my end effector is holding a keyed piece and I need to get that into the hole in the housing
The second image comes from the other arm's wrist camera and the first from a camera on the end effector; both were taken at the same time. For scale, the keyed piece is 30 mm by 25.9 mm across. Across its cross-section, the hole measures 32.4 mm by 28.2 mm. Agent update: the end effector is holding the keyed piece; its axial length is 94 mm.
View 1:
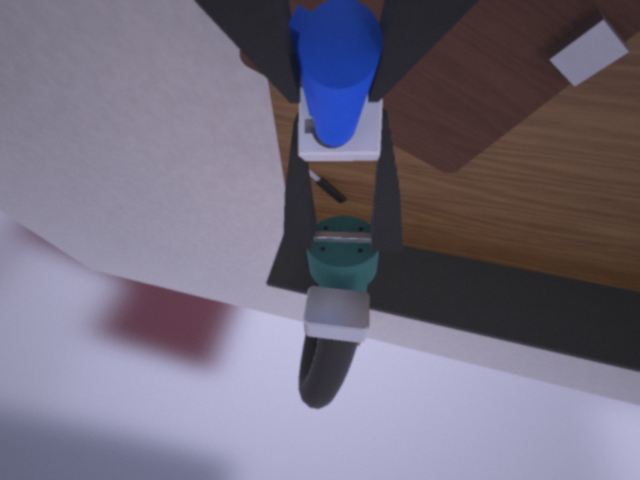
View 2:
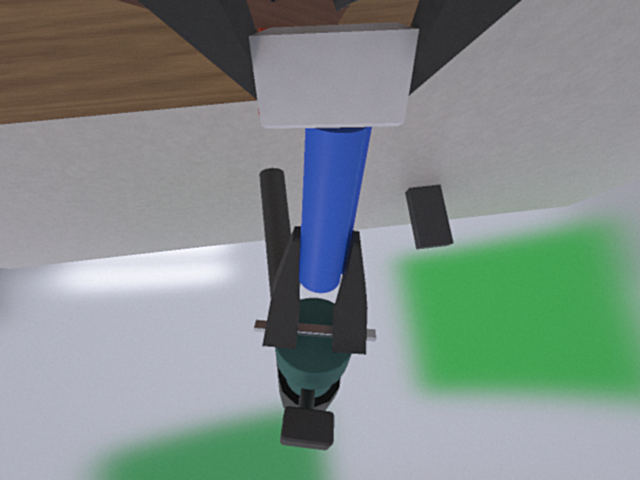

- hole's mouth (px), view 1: (332, 125)
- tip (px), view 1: (335, 124)
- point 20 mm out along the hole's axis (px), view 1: (329, 116)
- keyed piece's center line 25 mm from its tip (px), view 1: (336, 112)
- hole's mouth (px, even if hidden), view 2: (341, 114)
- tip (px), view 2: (336, 122)
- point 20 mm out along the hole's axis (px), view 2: (339, 160)
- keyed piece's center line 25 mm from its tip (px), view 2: (330, 176)
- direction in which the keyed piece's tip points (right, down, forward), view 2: [0.05, -0.77, -0.64]
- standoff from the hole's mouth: 3.0 mm
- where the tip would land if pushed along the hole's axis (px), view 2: (336, 115)
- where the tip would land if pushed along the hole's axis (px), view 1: (335, 126)

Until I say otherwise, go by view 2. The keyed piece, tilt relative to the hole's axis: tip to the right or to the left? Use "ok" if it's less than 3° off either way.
right

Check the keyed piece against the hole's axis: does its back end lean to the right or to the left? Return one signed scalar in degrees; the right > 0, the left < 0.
-5.3

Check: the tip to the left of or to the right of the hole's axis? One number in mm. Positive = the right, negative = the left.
-2.1

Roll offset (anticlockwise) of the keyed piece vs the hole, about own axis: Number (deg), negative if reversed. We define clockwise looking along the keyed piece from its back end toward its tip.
-30.5

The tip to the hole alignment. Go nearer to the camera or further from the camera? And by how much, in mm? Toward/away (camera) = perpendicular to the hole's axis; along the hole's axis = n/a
further, 0.5 mm

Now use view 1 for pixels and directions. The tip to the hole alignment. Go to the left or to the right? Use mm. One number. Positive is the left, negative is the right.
+2.1

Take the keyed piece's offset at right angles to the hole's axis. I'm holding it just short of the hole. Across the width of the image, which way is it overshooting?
To the right.
